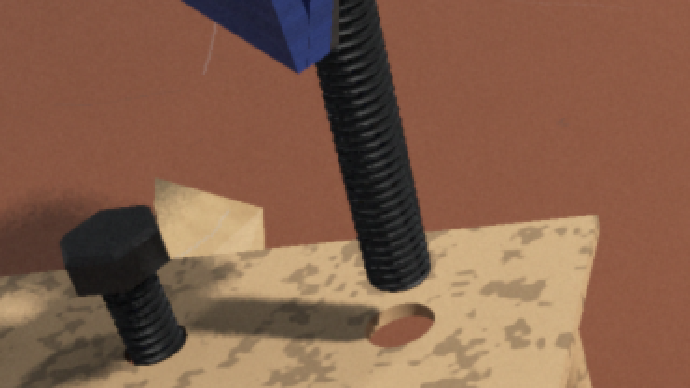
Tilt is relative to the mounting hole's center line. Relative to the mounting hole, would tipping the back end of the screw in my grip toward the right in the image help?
No

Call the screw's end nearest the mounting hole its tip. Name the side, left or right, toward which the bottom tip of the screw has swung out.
left

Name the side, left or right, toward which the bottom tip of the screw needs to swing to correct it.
right

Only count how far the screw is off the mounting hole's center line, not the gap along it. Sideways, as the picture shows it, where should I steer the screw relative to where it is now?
Further left

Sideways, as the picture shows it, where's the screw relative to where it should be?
Too far right

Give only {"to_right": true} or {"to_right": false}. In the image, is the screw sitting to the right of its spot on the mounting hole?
{"to_right": true}

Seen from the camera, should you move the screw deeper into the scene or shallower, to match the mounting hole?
Deeper

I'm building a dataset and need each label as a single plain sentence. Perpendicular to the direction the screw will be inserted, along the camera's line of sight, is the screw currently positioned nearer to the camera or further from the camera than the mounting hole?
It is positioned nearer to the camera.

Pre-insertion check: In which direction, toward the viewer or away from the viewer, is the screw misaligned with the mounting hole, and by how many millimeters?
Toward the viewer, 2.0 mm

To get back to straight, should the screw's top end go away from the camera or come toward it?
Away

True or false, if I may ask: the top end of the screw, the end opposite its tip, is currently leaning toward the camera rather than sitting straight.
True
